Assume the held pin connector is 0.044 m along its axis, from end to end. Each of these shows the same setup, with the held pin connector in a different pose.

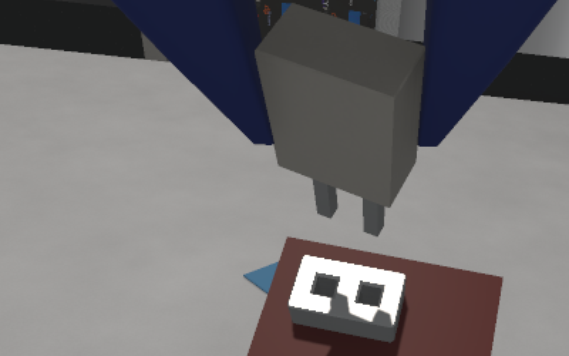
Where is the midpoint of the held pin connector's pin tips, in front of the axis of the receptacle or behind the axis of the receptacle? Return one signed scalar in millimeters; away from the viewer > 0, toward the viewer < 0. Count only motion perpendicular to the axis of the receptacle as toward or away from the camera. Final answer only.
+6.4

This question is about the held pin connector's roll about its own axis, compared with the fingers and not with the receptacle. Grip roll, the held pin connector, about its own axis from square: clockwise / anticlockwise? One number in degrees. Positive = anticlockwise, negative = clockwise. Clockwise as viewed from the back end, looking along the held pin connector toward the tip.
-24.0

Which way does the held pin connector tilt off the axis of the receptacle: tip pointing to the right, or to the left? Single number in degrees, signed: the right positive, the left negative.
0.0

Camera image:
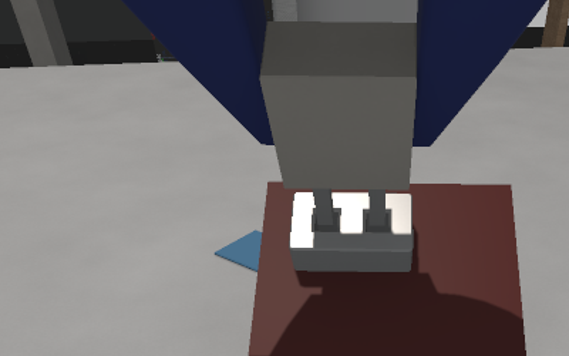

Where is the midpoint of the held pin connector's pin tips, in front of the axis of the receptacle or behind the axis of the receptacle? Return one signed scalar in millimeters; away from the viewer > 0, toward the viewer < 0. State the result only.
0.0

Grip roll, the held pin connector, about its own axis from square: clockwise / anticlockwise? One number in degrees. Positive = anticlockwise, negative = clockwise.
0.0

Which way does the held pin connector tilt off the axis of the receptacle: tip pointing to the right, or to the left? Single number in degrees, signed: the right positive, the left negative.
0.0

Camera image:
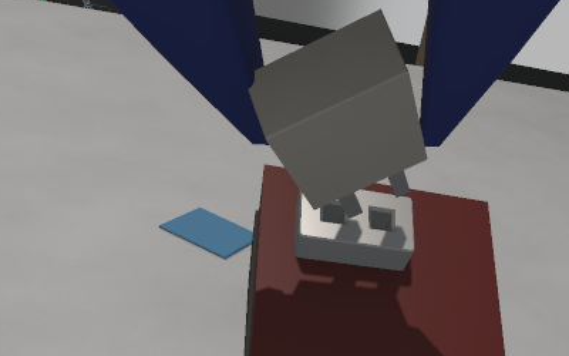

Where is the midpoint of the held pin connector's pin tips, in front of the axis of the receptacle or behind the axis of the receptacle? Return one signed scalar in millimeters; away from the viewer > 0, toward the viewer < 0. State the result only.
+1.2

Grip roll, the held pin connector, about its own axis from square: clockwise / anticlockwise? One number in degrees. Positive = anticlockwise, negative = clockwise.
+21.1

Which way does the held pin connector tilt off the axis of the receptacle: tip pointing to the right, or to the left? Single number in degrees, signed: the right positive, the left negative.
+21.1

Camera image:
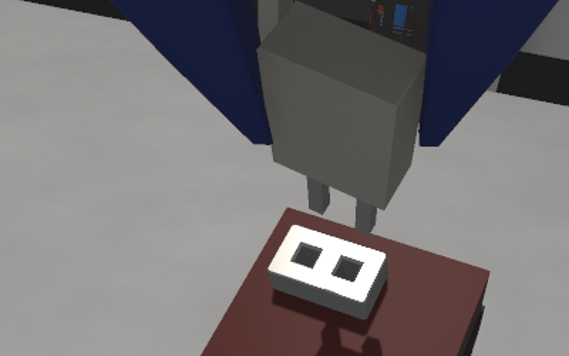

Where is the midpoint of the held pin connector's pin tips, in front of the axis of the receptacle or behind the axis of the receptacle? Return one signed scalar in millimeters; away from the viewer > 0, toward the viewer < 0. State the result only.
-2.1

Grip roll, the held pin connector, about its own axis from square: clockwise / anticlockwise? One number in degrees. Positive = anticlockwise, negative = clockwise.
-24.9

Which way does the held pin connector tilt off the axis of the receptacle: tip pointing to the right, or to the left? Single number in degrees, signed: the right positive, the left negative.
-5.8

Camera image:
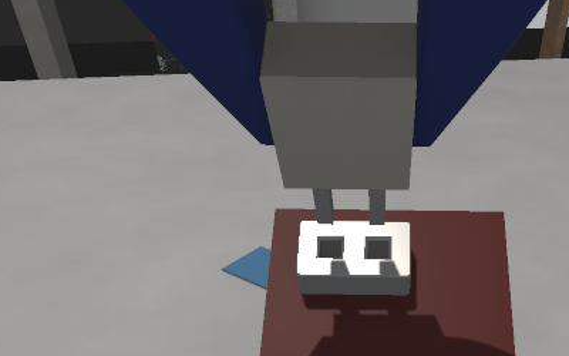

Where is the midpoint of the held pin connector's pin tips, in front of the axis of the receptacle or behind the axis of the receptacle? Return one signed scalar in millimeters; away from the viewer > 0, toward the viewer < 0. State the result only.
+0.4

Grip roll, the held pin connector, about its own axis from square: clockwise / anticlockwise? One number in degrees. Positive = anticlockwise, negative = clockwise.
0.0

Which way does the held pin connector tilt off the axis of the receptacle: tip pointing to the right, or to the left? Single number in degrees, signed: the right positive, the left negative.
0.0

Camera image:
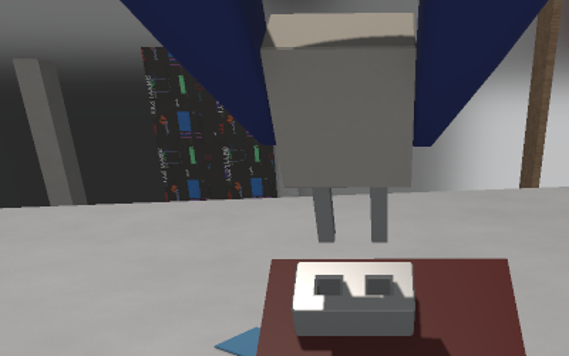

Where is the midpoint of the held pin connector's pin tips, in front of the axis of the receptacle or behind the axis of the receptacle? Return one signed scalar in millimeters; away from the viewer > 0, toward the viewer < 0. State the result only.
+4.9

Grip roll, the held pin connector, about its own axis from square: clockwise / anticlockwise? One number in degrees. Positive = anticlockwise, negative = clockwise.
0.0

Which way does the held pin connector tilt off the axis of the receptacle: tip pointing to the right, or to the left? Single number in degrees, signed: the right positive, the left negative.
+0.8

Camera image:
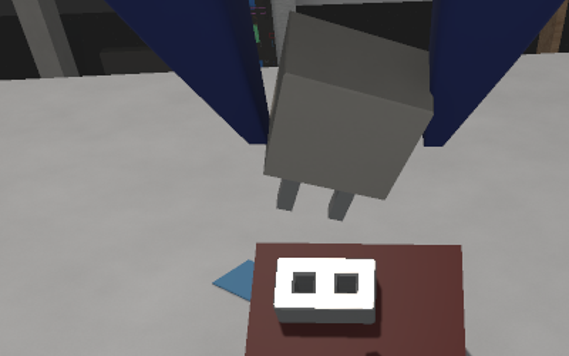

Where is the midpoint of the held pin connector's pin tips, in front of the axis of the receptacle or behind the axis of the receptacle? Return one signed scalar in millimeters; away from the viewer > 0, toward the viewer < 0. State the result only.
+2.3

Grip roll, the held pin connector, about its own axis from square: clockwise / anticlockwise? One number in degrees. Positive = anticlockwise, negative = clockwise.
-0.4

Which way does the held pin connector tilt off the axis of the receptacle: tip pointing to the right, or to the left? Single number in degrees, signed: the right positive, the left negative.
-17.0

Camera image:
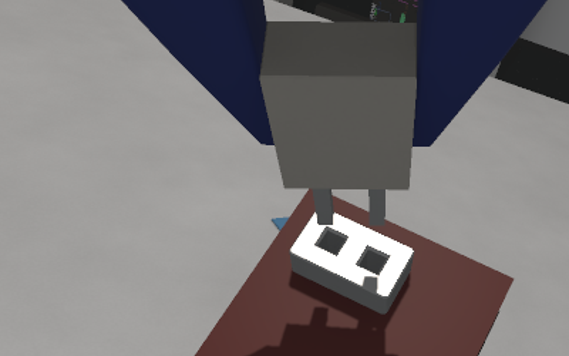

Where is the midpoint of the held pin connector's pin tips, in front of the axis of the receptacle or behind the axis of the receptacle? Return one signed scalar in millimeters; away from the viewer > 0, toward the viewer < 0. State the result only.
-0.6

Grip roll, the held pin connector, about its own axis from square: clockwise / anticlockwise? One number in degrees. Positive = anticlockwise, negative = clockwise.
0.0

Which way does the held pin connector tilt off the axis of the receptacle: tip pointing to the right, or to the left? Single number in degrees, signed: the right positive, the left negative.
+3.2
